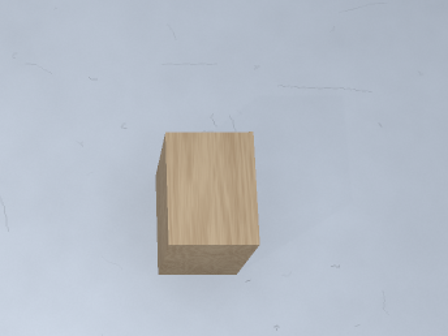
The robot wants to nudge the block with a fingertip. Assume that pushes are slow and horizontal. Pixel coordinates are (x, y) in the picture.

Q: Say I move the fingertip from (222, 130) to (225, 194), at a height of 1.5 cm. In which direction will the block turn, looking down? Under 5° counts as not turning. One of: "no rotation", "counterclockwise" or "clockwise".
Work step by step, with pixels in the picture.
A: In the picture, it goes mostly down.
The center of mass is at (203, 207). Projected to the push's height, it's at (199, 216).
The push's line passes right of the center of mass.
Pushing down, right of the center of mass, turns it clockwise.
Answer: clockwise
